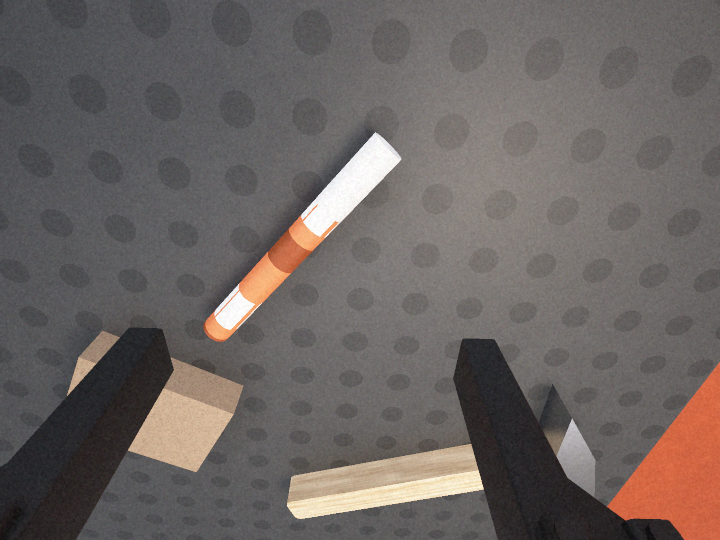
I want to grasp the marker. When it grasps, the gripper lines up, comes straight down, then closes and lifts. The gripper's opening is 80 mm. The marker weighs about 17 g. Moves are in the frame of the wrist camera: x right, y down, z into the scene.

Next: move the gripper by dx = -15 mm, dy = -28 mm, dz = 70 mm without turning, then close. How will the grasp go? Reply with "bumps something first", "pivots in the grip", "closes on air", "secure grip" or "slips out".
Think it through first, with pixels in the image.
Open fingertips: (212, 257) and (386, 264)
Their height above the table: 26 mm
Way in: clear.
Between the pads: nothing. They close 10 mm short of it.
Answer: closes on air
